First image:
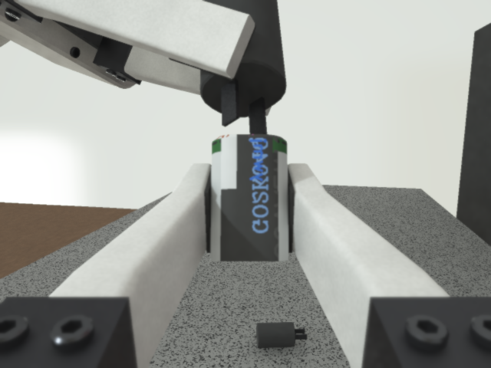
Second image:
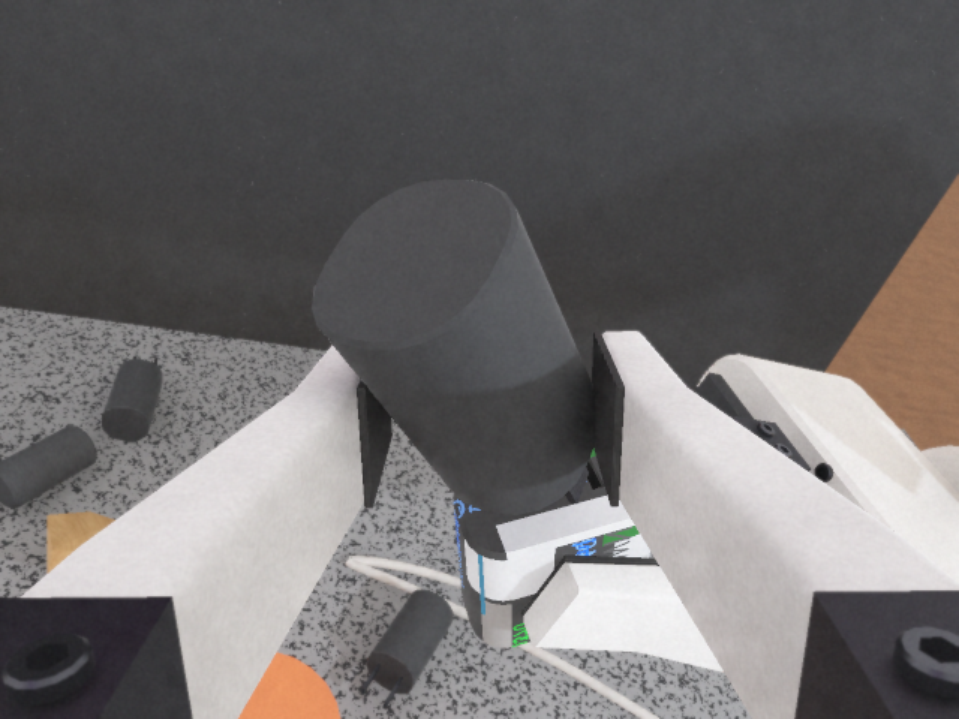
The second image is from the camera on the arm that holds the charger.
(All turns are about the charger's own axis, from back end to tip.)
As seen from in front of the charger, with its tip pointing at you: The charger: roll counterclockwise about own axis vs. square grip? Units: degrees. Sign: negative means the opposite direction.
24.4
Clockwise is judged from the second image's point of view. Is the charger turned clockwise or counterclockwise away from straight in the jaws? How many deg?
24.4 degrees clockwise
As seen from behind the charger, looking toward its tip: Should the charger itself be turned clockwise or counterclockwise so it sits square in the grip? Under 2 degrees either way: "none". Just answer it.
counterclockwise
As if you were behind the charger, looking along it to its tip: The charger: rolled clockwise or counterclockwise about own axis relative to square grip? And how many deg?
24.4 degrees clockwise
